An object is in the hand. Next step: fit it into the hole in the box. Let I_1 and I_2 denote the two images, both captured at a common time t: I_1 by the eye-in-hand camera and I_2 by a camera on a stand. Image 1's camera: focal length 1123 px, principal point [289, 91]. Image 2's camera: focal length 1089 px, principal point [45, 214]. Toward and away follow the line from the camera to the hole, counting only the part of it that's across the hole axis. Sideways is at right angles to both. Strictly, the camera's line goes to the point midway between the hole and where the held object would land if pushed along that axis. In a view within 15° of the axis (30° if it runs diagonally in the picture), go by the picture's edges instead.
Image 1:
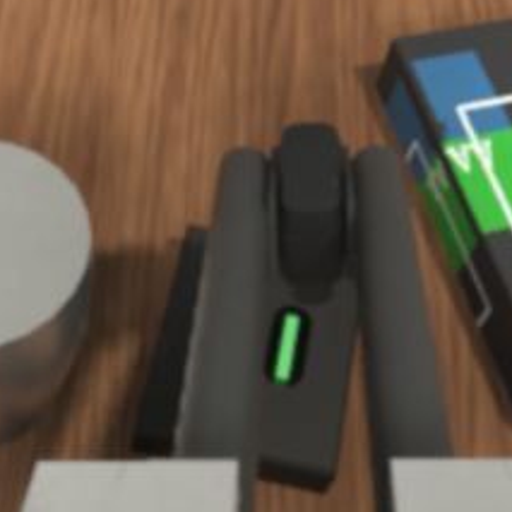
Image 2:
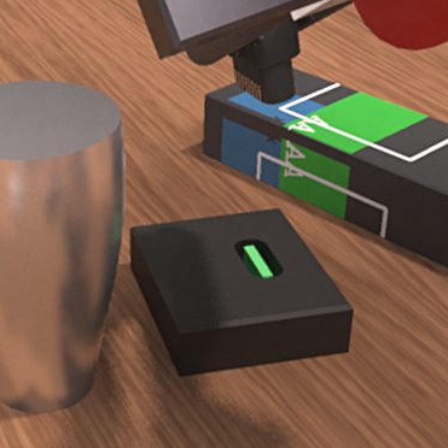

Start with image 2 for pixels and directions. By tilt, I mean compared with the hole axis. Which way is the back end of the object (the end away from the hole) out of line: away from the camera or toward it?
Toward it

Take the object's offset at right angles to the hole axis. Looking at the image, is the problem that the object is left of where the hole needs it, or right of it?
It's left of it.

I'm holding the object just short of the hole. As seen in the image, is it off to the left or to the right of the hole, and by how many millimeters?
To the left, 0.8 mm

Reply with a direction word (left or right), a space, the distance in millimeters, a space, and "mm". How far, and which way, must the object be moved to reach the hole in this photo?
right 0.8 mm

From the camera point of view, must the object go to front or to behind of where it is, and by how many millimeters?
To behind, 5.0 mm

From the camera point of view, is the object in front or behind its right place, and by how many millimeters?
In front, 5.0 mm

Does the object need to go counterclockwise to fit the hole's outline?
No

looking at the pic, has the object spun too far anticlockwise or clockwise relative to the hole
anticlockwise

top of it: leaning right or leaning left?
left

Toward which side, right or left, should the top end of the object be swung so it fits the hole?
right
